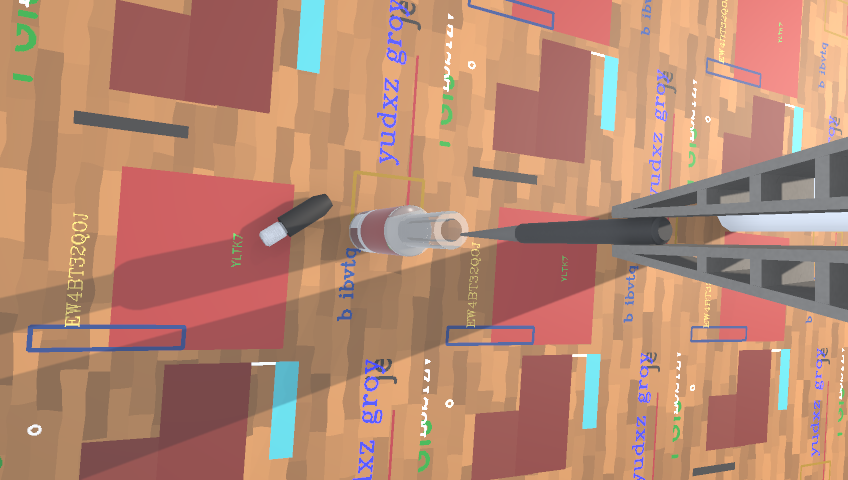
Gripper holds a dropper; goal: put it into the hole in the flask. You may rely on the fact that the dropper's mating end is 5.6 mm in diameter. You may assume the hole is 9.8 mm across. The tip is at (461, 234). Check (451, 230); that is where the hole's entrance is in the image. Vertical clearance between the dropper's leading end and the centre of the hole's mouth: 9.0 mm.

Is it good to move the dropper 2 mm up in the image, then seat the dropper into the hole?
Yes. It's already straight, so go ahead.
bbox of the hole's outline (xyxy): [440, 218, 461, 241]
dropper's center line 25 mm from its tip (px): (494, 233)
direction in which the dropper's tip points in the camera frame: [-0.40, 0.00, 0.92]
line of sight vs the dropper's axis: 28°
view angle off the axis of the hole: 26°
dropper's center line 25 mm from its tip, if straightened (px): (493, 234)
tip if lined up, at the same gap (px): (461, 229)
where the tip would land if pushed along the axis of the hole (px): (451, 234)
